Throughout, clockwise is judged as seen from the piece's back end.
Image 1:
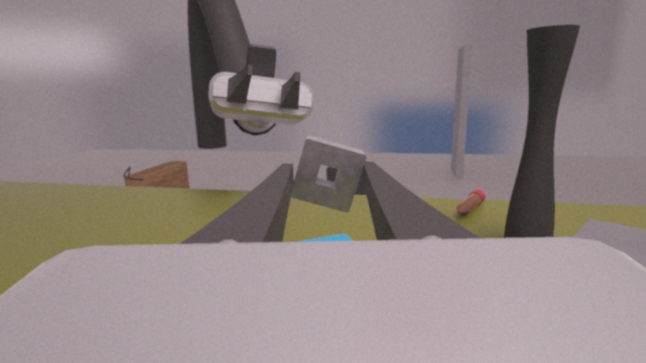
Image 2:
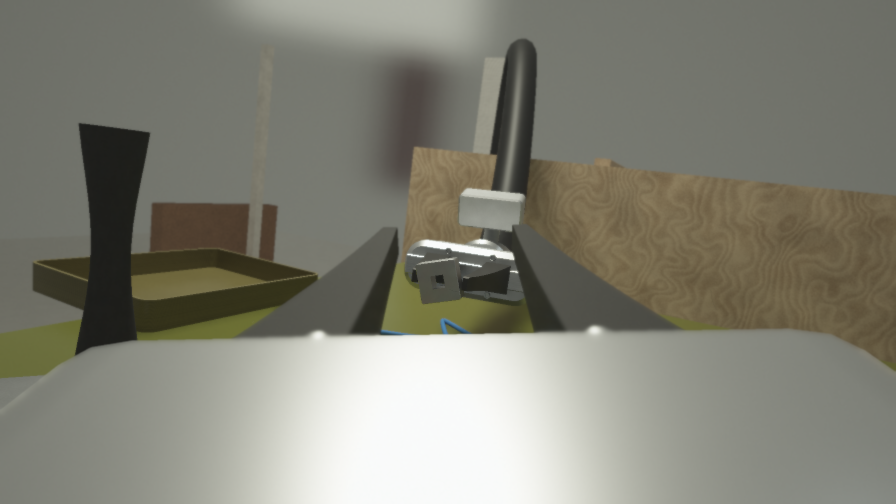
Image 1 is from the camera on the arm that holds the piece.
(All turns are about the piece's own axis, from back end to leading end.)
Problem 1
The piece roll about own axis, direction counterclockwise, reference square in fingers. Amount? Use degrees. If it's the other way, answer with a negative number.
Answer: -17

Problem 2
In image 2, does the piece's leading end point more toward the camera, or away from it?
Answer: toward
